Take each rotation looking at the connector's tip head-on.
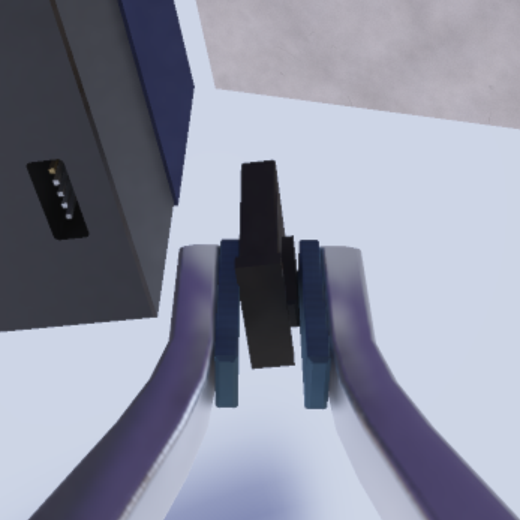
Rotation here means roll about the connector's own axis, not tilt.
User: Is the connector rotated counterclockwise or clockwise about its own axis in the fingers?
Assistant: clockwise

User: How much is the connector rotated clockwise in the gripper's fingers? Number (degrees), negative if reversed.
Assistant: 8
